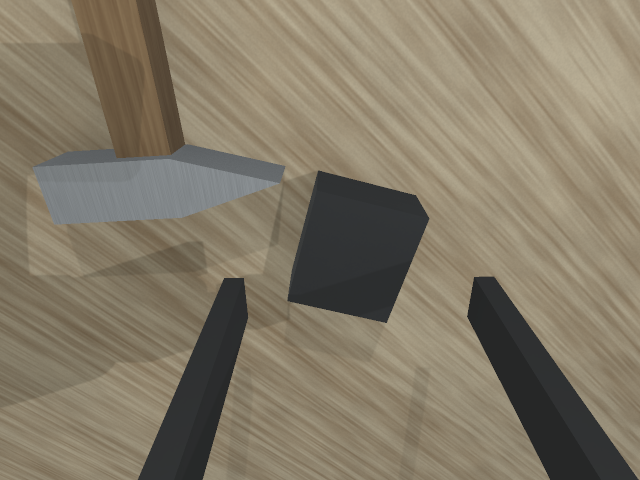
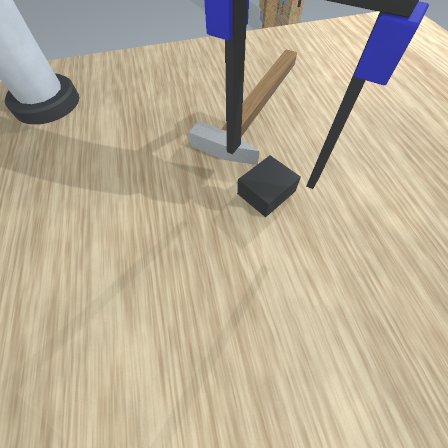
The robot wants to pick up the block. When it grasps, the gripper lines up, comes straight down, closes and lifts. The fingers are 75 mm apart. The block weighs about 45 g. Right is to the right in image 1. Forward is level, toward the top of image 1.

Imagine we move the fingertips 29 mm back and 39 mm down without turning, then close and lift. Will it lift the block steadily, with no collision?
No.

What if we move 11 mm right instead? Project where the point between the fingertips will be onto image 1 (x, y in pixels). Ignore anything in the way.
(390, 297)

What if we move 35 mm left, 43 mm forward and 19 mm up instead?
(227, 196)
